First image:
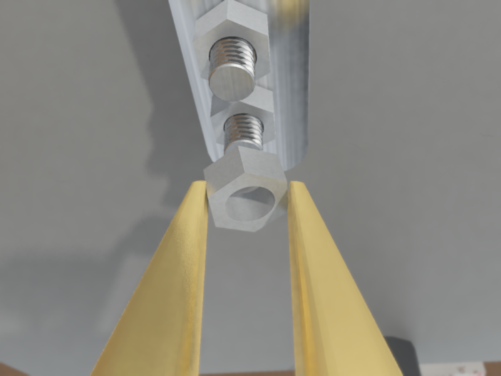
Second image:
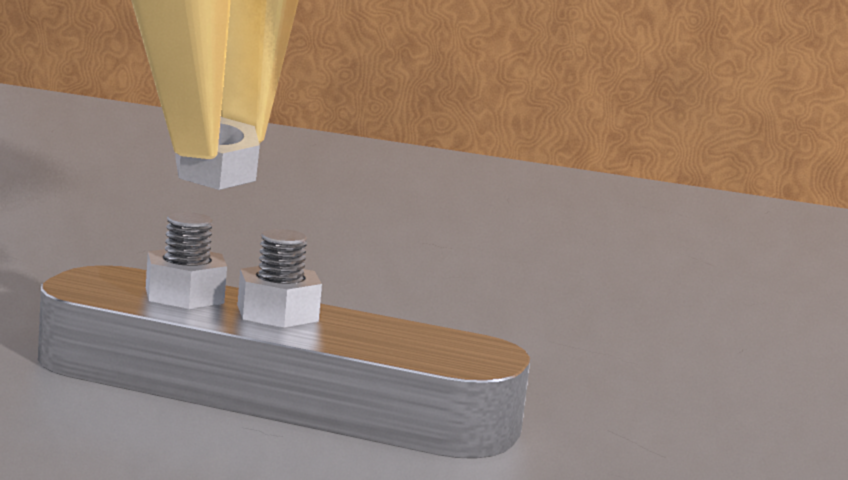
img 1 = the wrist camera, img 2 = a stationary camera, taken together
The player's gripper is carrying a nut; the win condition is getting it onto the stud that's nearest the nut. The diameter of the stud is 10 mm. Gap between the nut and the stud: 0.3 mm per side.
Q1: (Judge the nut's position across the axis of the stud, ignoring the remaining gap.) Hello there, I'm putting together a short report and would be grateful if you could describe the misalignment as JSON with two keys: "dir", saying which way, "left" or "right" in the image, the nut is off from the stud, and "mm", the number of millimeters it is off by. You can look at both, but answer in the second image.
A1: {"dir": "right", "mm": 4.6}

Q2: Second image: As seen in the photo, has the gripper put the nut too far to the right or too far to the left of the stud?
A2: It has put it too far to the right.

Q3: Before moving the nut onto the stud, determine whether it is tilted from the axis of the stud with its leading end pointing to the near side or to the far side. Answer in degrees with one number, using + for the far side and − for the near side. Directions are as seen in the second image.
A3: 12.7

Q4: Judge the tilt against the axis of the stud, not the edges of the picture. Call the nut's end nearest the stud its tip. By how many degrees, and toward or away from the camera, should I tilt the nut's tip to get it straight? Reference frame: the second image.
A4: 12.7 degrees, toward the camera.

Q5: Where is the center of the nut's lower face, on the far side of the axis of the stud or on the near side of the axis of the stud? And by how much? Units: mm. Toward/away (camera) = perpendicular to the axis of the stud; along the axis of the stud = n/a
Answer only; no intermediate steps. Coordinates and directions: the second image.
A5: near side, 2.7 mm

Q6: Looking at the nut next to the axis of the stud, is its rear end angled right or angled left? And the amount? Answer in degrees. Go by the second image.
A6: right, 1.1°

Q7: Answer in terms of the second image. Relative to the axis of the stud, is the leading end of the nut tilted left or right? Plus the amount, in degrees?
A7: left, 1.1°
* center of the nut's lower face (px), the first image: (243, 176)
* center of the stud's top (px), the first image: (243, 154)
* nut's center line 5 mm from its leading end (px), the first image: (247, 192)
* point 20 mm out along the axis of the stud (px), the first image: (242, 223)
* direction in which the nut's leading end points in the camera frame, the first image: [-0.18, -0.70, 0.69]
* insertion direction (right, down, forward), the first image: [0.00, -0.79, 0.61]
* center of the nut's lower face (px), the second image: (215, 170)
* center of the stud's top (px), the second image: (190, 217)
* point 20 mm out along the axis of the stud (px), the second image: (196, 125)
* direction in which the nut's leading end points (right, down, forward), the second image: [-0.14, 0.88, 0.46]
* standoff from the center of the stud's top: 11.3 mm
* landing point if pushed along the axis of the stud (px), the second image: (211, 222)
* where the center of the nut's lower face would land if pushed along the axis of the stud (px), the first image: (243, 139)

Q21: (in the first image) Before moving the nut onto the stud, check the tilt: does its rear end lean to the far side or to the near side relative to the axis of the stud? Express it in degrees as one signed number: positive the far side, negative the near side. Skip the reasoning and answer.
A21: -7.4

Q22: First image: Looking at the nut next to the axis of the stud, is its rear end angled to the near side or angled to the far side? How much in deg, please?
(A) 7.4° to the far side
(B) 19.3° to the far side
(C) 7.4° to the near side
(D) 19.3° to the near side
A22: C
